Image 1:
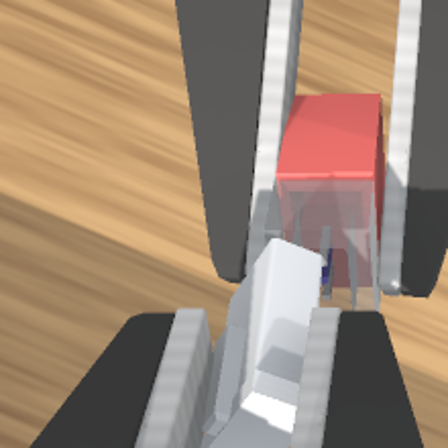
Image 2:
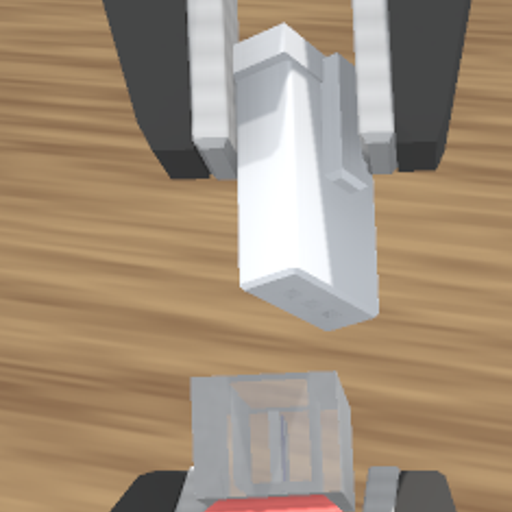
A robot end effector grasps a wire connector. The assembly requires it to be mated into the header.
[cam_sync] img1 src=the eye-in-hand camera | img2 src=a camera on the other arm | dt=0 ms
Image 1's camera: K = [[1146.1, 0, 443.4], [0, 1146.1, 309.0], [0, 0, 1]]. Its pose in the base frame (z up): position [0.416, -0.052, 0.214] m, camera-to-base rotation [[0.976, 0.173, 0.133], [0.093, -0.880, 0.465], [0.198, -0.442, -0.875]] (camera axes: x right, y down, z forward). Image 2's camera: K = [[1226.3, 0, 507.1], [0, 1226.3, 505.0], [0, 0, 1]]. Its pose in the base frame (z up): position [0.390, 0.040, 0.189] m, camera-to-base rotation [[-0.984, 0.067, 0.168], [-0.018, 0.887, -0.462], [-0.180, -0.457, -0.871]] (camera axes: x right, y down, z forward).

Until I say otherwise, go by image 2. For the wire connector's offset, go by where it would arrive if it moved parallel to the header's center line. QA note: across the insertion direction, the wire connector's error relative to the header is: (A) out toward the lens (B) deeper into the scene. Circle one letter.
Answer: A
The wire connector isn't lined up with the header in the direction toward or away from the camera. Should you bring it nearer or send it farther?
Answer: Farther
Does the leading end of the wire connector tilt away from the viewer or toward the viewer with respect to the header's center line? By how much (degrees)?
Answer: Toward, 8°
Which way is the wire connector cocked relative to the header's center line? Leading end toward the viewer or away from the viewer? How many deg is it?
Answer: Toward, 8°
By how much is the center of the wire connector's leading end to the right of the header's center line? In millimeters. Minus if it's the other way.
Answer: 2.5
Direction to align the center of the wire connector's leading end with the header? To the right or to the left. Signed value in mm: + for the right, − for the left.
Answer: -2.5
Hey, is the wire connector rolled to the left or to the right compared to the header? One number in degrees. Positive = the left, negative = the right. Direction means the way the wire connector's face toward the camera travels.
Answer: 32
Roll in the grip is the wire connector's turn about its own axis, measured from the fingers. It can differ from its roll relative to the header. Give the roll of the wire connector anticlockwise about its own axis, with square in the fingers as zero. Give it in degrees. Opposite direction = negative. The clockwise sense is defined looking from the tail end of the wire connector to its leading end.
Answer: -32
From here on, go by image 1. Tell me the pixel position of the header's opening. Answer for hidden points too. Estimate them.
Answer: (322, 291)
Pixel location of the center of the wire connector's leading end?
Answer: (276, 277)
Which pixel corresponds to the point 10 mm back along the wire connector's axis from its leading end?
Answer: (263, 373)
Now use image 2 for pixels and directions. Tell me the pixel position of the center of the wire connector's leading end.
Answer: (311, 304)
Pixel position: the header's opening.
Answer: (277, 394)
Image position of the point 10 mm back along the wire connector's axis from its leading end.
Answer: (307, 161)
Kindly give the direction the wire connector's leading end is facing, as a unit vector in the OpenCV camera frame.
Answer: [0.07, 0.97, -0.24]
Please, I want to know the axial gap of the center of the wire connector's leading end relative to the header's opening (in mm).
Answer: 4.6 mm
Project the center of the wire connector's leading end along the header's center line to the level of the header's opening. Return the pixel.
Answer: (315, 376)
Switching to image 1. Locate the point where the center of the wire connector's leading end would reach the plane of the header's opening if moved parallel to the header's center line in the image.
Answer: (282, 243)
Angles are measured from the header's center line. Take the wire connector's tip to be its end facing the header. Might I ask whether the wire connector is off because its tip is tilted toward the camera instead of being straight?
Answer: Yes
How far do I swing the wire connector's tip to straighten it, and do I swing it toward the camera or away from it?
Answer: 8°, away from the camera
